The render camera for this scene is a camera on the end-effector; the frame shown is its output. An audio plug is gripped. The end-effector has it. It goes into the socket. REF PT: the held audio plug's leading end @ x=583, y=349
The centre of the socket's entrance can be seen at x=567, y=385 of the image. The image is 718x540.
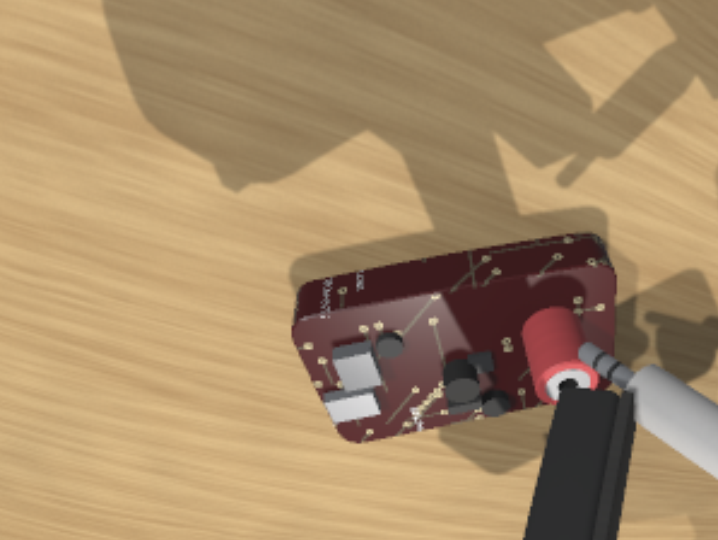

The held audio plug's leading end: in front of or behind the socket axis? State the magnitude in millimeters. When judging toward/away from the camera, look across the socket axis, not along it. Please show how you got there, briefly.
Tip at x=583, y=349, socket at x=567, y=385
Gap along the axis ≈ 2.3 mm
Pushed straight in, it lands at x=580, y=340
Its miss has a component of 38.9 px toward the viewer
Scale that way ≈ 3.61 px/mm
Offset = 38.9 / 3.61 = 10.8 mm
So: 10.8 mm in front
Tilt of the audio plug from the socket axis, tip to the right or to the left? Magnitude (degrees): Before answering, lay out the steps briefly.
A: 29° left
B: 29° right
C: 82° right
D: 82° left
Tip at x=583, y=349
20 mm back along its center line: x=669, y=408
If it were straight, that would be at x=615, y=442
The difference has a component of 62.5 px to the right
At about 6.41 px/mm, that's 62.5 / 6.41 = 9.8 mm
Its rear end leans asin(9.8 / 20) = 29° that way, so its tip points to the left
So: A
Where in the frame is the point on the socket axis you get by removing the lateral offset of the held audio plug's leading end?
x=570, y=394
